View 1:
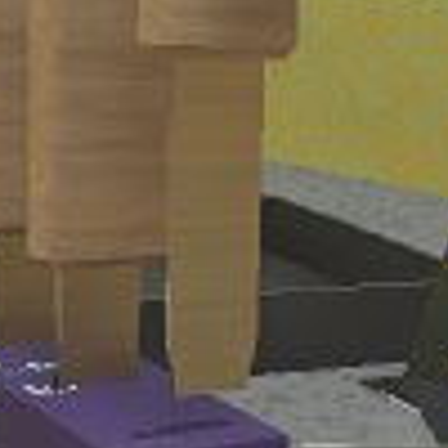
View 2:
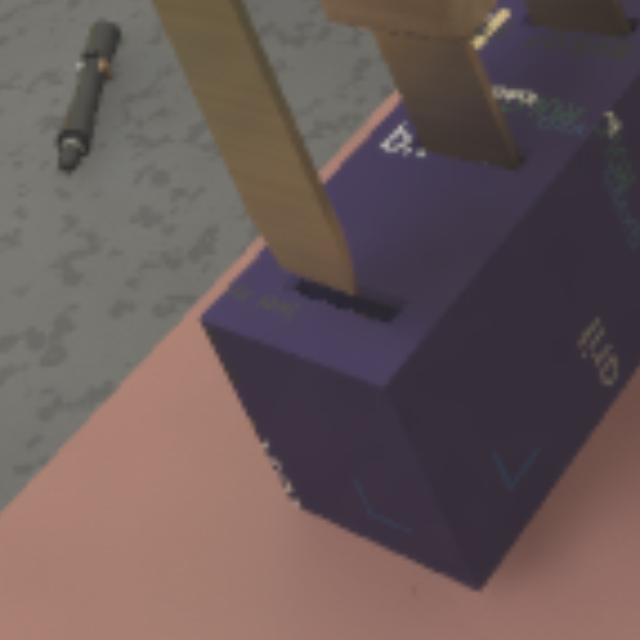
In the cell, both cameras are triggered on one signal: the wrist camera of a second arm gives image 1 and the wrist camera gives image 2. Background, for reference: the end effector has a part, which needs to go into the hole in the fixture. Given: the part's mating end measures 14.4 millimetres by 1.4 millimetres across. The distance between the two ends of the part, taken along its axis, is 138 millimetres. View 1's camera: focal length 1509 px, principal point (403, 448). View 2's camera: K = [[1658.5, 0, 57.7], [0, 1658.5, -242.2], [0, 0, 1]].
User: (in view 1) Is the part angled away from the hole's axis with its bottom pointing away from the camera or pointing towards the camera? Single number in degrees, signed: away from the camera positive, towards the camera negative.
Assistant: -1
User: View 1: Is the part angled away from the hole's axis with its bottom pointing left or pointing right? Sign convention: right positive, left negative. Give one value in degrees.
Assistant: 1
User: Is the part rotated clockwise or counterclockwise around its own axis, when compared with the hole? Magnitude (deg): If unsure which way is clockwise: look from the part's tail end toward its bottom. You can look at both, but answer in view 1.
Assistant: 3° clockwise
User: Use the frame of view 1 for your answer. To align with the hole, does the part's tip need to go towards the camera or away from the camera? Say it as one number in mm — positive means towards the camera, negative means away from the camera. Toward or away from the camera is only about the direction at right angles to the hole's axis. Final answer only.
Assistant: -1.9
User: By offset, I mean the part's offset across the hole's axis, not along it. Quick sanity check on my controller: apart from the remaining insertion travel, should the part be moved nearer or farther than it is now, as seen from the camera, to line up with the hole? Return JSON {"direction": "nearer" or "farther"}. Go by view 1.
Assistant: {"direction": "farther"}
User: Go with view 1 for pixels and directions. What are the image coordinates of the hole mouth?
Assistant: (179, 427)
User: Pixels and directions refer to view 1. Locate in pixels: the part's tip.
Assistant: (210, 392)
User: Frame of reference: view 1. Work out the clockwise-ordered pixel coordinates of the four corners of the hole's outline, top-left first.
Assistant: (130, 432), (218, 419), (226, 423), (138, 436)
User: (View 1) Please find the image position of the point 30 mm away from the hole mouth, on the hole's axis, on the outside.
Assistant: (187, 233)
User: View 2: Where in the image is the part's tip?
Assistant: (319, 280)
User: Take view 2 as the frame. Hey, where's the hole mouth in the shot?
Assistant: (342, 294)
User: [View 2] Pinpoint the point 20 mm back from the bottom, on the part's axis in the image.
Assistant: (255, 134)
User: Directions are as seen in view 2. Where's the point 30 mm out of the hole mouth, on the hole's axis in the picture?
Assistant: (245, 87)
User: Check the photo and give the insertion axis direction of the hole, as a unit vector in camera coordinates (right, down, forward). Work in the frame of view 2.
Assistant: [0.41, 0.86, 0.30]
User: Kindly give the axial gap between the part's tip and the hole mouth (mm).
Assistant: 6.5
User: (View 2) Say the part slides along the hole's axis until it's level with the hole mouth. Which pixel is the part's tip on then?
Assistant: (340, 324)
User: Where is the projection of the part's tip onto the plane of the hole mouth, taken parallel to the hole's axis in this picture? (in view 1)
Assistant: (208, 433)
